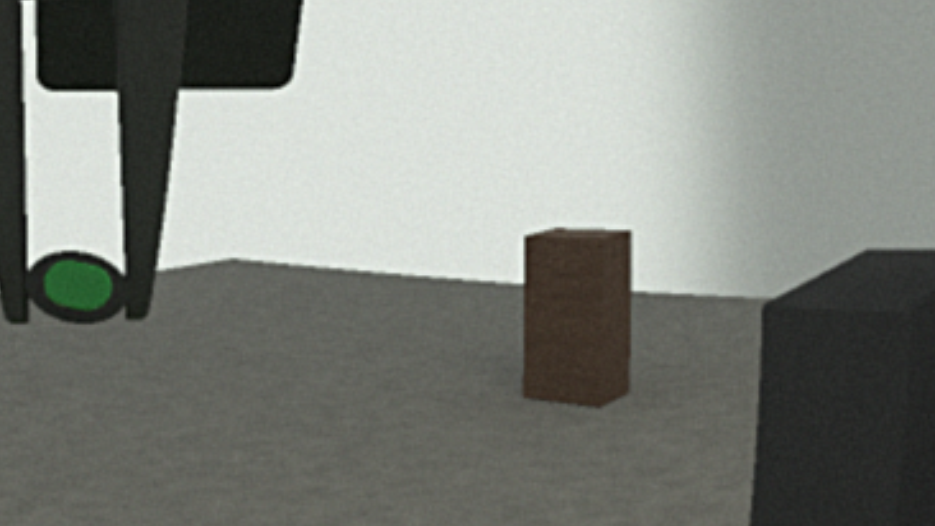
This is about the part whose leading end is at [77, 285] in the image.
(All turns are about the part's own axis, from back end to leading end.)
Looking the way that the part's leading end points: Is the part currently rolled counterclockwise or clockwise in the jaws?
counterclockwise
